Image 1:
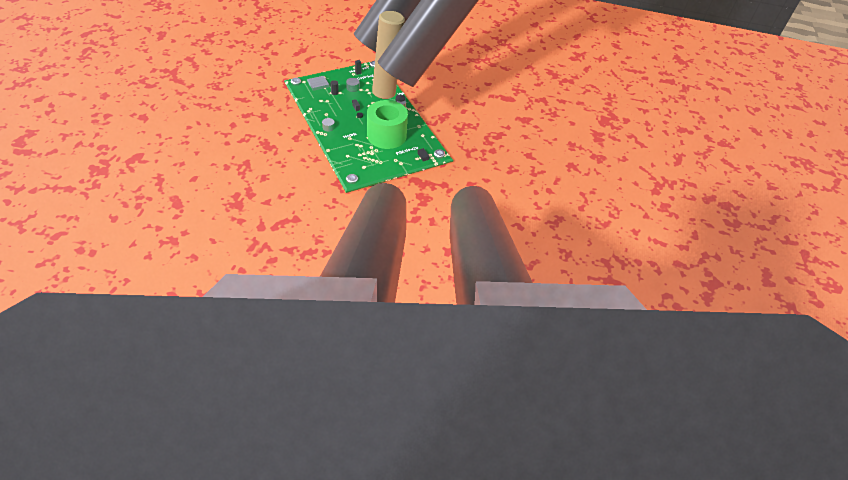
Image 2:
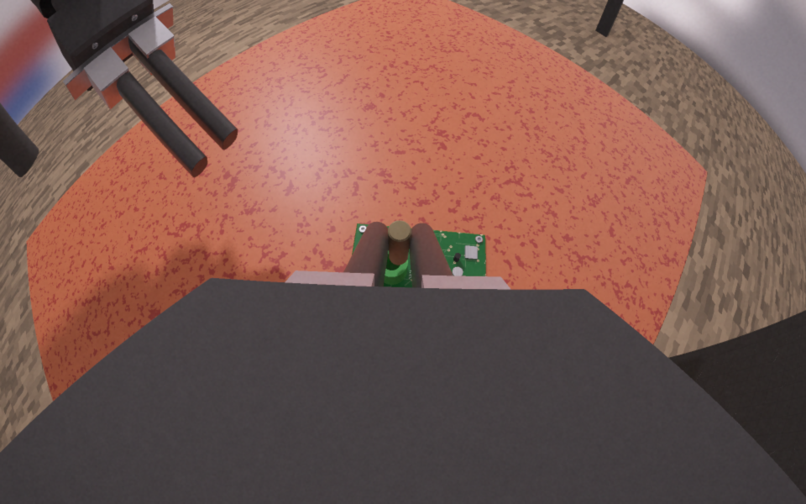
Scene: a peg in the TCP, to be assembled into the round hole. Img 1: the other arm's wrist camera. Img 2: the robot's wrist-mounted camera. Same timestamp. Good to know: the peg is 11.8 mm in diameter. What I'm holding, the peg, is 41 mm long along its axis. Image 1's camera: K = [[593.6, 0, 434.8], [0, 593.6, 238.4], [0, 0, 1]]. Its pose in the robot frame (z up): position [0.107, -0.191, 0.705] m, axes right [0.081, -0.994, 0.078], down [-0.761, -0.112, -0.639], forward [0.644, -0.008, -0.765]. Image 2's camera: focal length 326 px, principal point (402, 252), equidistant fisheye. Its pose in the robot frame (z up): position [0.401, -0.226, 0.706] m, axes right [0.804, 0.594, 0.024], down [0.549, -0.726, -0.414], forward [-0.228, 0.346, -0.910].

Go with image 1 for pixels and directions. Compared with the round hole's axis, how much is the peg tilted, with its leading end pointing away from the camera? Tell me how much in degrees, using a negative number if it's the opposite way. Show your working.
If it were straight, the peg would be seen about 54° from end-on
It's seen about 56° from end-on
Its upper end leans 56 - 54 = 2° farther from the camera, so its leading end points closer to the camera
Answer: -2
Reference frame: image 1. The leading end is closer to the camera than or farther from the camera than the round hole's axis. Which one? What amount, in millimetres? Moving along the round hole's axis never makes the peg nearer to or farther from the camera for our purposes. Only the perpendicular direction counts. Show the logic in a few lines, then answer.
Image 1: leading end at (383, 93), round hole at (387, 112)
Image 2: leading end at (398, 256), round hole at (391, 261)
Let g be the gap along the axis, d the offset away from image 1's camera, and s the offset to the right in image 1
s ≈ -2.0 mm
In image 1 it looks 9.6 mm out along the axis: 0.79 g + 0.62 d = 9.6
In image 2 it looks 4.3 mm across the axis (right is positive): 0.86 d - 0.52 s = 4.3
Solving: g = 9.2 mm, d = 3.8 mm
Answer: 3.8 mm farther
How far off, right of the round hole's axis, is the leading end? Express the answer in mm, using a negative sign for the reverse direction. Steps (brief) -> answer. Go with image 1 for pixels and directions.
Leading end at (383, 93), round hole at (387, 112)
Gap along the axis ≈ 9.3 mm
Pushed straight in, it lands at (383, 107)
Its miss has a component of 3.9 px left
Scale that way ≈ 1.95 px/mm
Offset = 3.9 / 1.95 = 2.0 mm
Answer: -2.0
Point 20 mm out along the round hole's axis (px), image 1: (388, 79)
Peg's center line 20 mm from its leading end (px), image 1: (387, 57)
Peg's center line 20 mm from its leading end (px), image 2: (399, 245)
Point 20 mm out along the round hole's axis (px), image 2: (391, 248)
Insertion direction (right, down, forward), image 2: [-0.02, 0.41, 0.91]
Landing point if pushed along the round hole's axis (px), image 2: (398, 262)
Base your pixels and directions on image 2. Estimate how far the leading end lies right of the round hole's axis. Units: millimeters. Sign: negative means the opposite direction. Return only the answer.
4.3
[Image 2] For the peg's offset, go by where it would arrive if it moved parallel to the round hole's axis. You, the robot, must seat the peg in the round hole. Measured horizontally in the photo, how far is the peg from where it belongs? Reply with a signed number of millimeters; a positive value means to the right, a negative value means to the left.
+4.3 mm
